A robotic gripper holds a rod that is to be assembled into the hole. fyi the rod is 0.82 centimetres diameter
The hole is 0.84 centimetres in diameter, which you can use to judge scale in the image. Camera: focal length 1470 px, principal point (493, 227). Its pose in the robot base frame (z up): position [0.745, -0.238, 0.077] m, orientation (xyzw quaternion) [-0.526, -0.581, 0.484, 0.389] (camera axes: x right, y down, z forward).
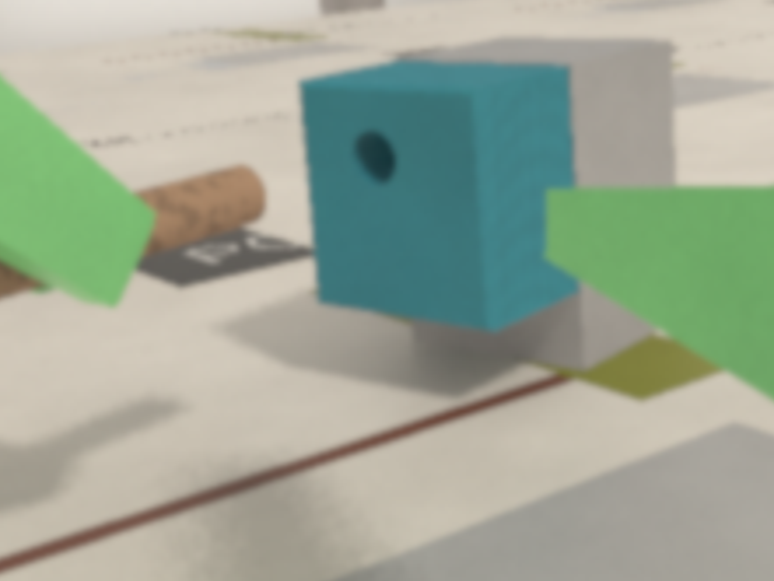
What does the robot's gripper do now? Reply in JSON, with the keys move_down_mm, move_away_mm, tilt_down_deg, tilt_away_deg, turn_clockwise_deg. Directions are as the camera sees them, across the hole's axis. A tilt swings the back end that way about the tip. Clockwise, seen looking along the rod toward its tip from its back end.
{"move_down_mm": 0.0, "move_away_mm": 0.0, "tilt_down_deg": 0, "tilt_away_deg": 0, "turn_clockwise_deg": 0}

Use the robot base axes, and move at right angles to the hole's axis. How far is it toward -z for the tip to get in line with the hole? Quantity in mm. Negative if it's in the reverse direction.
0

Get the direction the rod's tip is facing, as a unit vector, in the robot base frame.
[-0.89, 0.46, 0.00]

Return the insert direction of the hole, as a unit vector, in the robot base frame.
[-0.89, 0.46, 0.00]
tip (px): (244, 194)
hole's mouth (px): (373, 158)
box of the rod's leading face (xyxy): [223, 164, 266, 223]
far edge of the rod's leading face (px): (225, 199)
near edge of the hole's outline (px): (394, 152)
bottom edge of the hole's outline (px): (381, 184)
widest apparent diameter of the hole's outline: 56 px
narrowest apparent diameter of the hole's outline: 41 px
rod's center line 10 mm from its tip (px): (189, 209)
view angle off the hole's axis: 42°
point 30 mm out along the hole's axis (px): (228, 198)
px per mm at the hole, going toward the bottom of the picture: 6.7
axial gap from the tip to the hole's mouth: 27 mm
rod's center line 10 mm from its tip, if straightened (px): (189, 209)
